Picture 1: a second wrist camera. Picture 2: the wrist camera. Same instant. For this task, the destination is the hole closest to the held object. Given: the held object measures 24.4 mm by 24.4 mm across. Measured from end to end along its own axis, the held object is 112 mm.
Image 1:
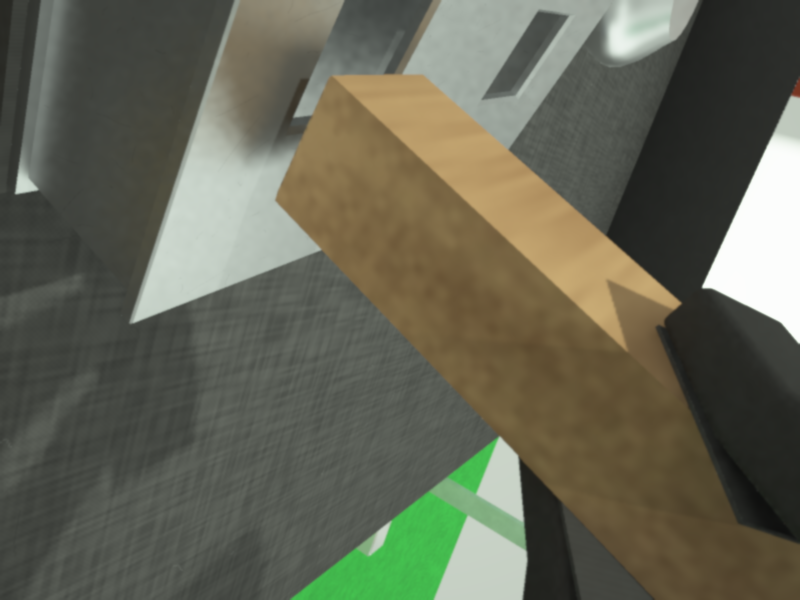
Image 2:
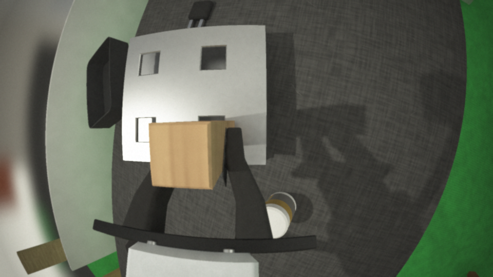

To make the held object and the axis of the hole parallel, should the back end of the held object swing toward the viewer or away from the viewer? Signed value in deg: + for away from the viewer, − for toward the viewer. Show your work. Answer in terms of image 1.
If it were straight, the held object would be seen about 64° from end-on
It's seen about 62° from end-on
Its back end leans 64 - 62 = 2° toward the viewer, so its tip points away from the viewer
So: +2
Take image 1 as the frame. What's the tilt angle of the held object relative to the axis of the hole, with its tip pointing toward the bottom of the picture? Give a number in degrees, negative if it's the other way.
-1
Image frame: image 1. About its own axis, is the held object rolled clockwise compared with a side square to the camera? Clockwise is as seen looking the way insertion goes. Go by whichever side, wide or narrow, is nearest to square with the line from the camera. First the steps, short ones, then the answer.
Across its tip, its midline runs from [321, 182] to [374, 76]
Square to the camera, that would run from [303, 179] to [390, 83]
So it's rolled about 30° anticlockwise
So: no
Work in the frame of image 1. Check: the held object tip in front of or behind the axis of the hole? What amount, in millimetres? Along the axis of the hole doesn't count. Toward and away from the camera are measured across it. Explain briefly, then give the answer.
Tip at [346, 132], hole at [366, 63]
Gap along the axis ≈ 4.6 mm
Pushed straight in, it lands at [328, 116]
Its miss has a component of 2.7 px away from the viewer
Scale that way ≈ 2.86 px/mm
Offset = 2.7 / 2.86 = 0.9 mm
So: behind, 0.9 mm
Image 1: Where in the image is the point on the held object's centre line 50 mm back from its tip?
[558, 336]
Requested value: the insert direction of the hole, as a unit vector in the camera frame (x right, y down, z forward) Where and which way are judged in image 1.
[-0.70, -0.68, 0.21]
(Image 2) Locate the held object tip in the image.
[221, 133]
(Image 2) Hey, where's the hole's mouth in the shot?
[211, 129]
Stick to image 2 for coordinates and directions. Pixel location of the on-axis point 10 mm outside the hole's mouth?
[209, 129]
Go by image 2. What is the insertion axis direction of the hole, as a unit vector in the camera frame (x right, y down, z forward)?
[0.01, -0.05, 1.00]
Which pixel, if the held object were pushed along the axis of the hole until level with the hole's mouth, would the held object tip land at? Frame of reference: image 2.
[222, 133]
